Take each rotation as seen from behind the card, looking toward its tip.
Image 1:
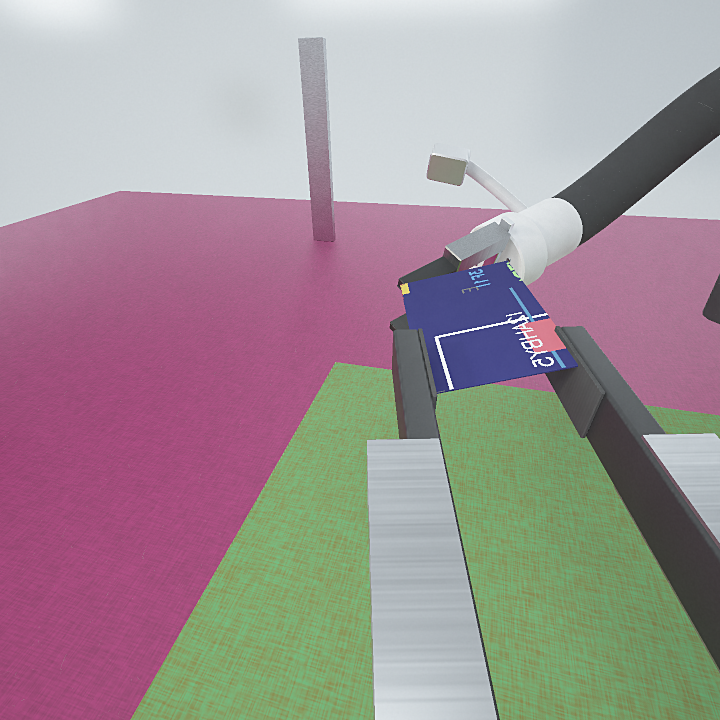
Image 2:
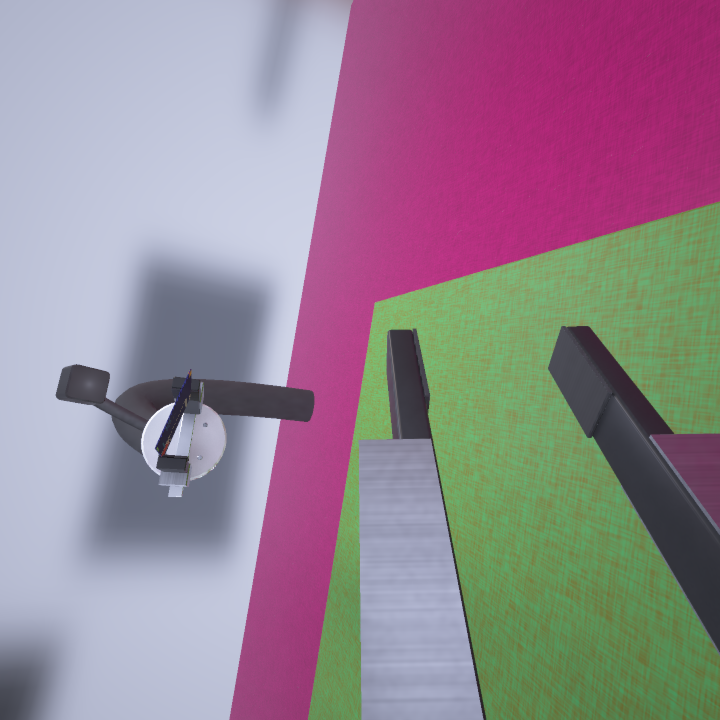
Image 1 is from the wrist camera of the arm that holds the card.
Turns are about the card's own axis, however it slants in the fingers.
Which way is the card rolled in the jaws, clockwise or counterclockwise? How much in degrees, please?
Counterclockwise, 13°
